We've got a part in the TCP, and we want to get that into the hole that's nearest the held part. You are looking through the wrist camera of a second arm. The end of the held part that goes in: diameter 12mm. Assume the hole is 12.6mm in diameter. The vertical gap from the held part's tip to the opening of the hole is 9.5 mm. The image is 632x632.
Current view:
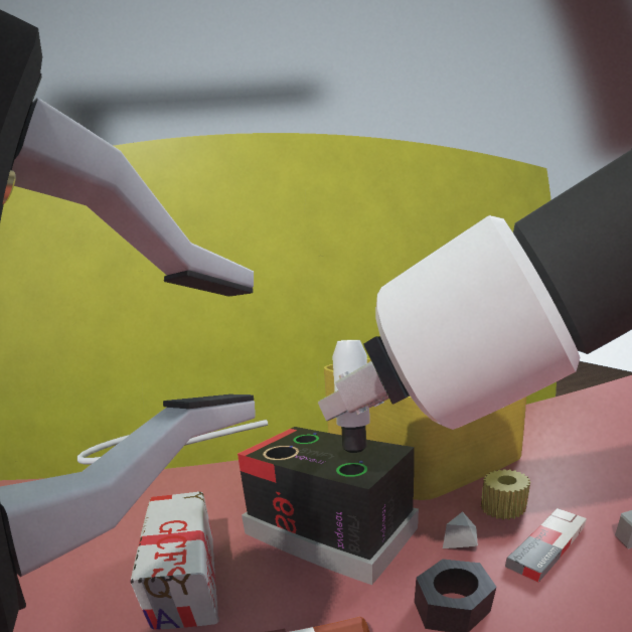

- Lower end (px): (354, 450)
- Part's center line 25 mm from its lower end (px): (352, 400)
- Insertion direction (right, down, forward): [0.07, 0.98, 0.17]
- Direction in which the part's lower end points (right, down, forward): [0.07, 0.99, 0.08]
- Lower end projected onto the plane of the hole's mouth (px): (355, 467)
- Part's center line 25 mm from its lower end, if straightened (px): (352, 401)

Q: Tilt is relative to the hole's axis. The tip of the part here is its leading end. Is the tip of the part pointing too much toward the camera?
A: Yes

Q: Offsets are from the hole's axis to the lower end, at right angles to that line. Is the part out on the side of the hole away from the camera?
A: Yes

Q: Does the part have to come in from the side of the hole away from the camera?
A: Yes

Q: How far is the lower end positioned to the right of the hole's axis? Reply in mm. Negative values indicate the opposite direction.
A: +1.9

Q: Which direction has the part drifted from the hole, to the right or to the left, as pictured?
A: It has drifted to the right.
